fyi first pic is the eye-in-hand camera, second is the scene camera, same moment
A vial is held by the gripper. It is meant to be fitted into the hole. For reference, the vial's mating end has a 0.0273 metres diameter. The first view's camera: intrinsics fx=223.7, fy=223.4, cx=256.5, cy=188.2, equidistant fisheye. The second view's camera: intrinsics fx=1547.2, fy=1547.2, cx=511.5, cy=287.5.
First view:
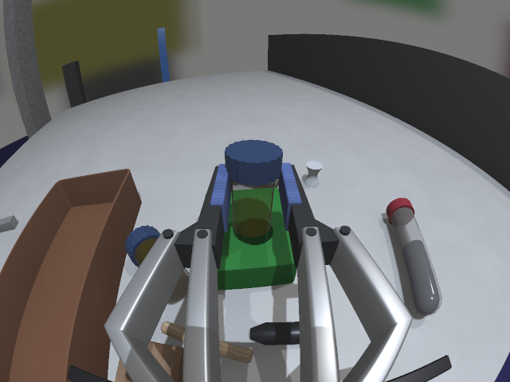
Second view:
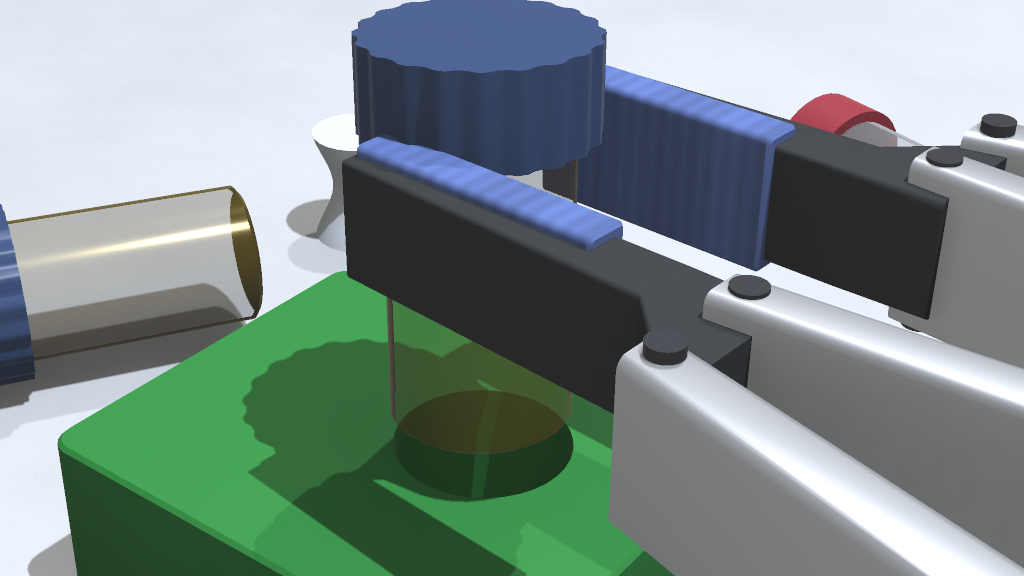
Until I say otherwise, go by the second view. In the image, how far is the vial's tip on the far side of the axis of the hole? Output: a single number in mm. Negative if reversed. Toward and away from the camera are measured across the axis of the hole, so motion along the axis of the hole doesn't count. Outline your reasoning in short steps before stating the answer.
The second view: lower end at (481, 409), hole at (483, 441)
The first view: lower end at (251, 225), hole at (254, 230)
Let g be the gap along the axis, d the offset away from the second view's camera, and s the offset to the right in the second view
s ≈ -0.5 mm
In the second view it looks 4.7 mm out along the axis: 0.8 g + 0.59 d = 4.7
In the first view it looks -2.1 mm across the axis (right is positive): 0.75 d + 0.66 s = -2.1
Solving: g = 7.6 mm, d = -2.4 mm
Answer: -2.4
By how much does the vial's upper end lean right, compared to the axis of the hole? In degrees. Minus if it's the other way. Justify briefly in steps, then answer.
Lower end at (481, 409)
50 mm back along its center line: (479, 94)
If it were straight, that would be at (487, 104)
The difference has a component of 8.4 px left
At about 7.4 px/mm, that's 8.4 / 7.4 = 1.1 mm
Its upper end leans asin(1.1 / 50) = 1° that way, so its lower end points right
Answer: -1
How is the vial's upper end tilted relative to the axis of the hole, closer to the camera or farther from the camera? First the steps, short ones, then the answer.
Lower end at (481, 409)
50 mm back along its center line: (479, 94)
If it were straight, that would be at (487, 104)
The difference has a component of 10.9 px farther from the camera
At about 3.01 px/mm, that's 10.9 / 3.01 = 3.6 mm
Its upper end leans asin(3.6 / 50) = 4° that way, so its lower end points closer to the camera
Answer: Farther
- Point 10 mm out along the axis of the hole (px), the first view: (254, 221)
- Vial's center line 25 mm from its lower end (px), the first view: (252, 197)
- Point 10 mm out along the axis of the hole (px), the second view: (484, 387)
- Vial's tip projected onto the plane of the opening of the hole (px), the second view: (480, 450)
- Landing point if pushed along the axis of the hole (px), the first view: (252, 232)
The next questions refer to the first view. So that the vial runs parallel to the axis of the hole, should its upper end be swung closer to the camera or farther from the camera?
Closer
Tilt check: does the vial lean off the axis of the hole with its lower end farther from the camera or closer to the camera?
Closer
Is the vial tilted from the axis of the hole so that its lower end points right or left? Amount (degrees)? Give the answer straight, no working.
2° left
